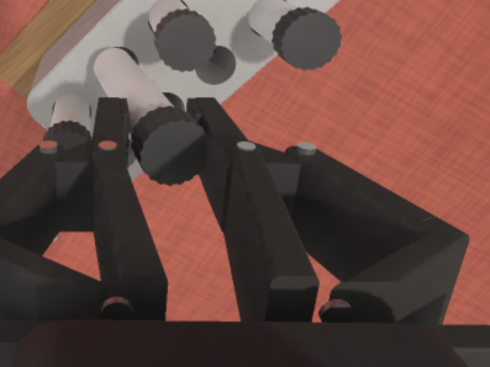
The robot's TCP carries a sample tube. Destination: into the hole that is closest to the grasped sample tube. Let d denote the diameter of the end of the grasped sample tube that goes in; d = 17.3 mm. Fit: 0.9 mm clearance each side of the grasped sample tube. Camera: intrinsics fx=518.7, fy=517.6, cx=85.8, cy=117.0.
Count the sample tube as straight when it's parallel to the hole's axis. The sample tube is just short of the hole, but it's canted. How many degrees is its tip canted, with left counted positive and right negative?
+10°
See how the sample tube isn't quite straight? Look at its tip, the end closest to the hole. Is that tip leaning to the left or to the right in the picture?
Left
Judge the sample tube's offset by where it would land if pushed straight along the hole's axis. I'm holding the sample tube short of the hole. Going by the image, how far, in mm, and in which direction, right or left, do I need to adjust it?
2.7 mm, right
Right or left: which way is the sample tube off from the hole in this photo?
It's off to the left.
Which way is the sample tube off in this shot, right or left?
It's off to the left.
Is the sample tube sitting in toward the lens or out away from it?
in
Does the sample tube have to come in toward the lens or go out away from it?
out
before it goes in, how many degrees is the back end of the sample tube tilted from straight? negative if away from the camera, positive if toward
-3°
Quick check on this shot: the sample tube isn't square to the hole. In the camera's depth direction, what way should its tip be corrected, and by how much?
Away from the camera, 3°
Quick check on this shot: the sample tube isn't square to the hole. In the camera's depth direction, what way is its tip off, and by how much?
Toward the camera, 3°
